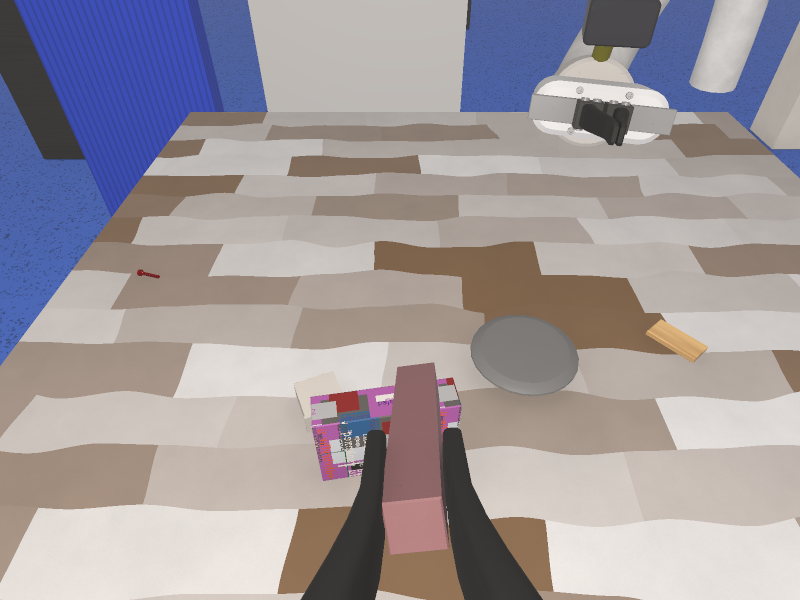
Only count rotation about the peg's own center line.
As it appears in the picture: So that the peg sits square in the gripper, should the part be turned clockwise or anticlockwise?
clockwise

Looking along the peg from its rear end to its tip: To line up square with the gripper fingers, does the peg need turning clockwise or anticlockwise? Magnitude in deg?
6° clockwise
